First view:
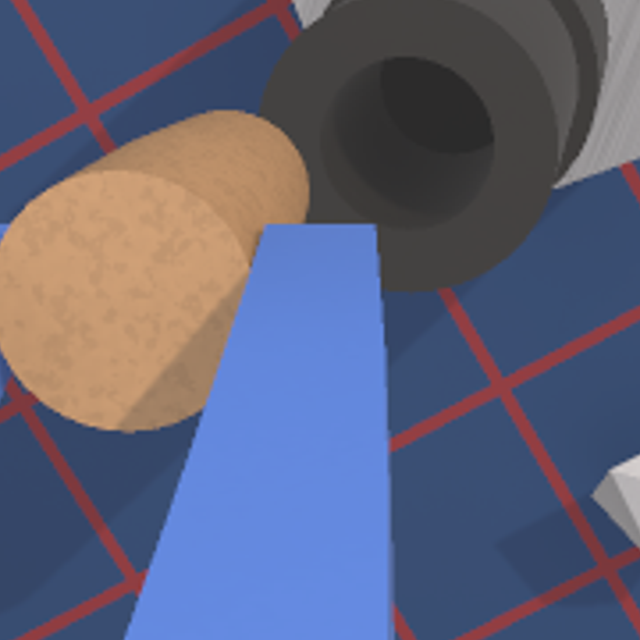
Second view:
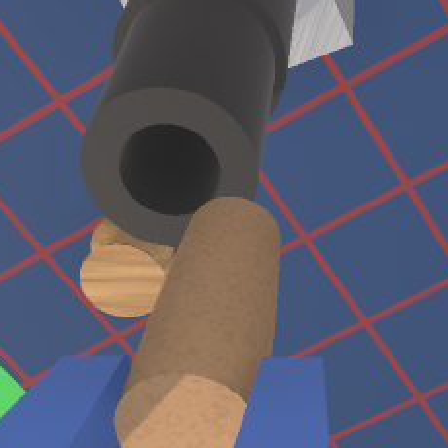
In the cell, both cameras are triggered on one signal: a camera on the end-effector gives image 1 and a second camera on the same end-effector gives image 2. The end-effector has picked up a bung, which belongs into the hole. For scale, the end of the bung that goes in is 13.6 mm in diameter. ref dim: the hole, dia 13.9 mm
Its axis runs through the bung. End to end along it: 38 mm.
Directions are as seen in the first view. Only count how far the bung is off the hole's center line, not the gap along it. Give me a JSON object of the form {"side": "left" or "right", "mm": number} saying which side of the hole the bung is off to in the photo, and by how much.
{"side": "left", "mm": 10.5}
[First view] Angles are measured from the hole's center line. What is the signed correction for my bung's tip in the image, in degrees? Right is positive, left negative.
3°
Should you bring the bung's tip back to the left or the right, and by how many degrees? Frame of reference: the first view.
The right, 3°
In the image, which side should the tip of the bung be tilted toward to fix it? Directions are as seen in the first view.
Right
